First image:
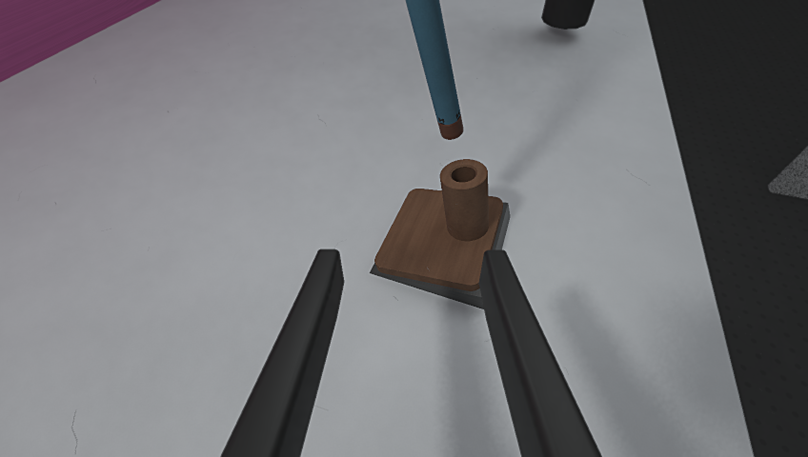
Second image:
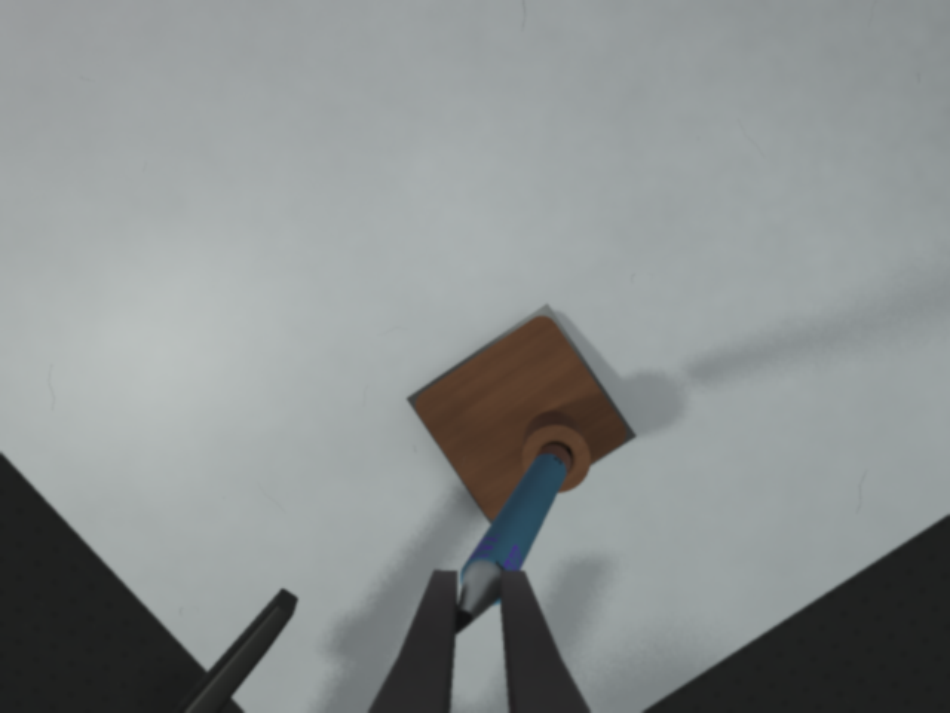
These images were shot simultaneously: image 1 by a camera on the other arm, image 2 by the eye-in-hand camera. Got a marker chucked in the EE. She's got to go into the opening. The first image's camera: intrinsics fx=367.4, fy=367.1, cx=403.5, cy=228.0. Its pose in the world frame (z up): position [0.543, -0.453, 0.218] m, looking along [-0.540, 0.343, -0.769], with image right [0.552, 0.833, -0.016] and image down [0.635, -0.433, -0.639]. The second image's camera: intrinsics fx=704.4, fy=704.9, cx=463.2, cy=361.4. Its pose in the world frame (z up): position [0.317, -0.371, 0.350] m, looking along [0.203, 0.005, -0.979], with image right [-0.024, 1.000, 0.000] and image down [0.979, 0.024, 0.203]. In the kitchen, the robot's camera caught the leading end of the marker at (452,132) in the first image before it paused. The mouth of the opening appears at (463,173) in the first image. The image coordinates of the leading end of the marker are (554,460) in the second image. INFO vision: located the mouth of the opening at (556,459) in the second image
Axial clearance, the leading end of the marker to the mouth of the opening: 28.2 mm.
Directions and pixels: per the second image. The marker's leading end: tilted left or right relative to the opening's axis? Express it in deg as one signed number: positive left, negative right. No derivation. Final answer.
-11

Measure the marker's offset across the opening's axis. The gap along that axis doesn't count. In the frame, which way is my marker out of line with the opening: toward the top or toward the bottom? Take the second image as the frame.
top

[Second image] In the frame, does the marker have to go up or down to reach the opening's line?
It has to go down in the frame.

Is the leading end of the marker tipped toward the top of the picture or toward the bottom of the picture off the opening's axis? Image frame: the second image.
Up

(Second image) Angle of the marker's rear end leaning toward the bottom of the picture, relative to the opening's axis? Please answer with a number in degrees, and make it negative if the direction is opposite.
6
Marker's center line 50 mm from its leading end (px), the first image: (434,55)
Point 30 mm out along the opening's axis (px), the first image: (459,131)
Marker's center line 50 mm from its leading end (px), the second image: (527,507)
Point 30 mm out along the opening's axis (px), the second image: (558,474)
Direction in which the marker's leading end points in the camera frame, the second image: [0.29, -0.17, 0.94]
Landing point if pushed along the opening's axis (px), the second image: (552,447)
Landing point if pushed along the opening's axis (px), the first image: (456,171)

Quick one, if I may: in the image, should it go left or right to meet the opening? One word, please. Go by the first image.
right

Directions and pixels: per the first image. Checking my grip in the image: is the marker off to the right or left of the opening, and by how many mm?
Left, 4.3 mm

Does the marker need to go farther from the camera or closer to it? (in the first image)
Closer to the camera, by 3.0 mm.

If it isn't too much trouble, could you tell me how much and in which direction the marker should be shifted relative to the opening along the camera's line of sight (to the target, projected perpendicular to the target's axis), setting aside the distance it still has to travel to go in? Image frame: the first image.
3.0 mm toward the camera
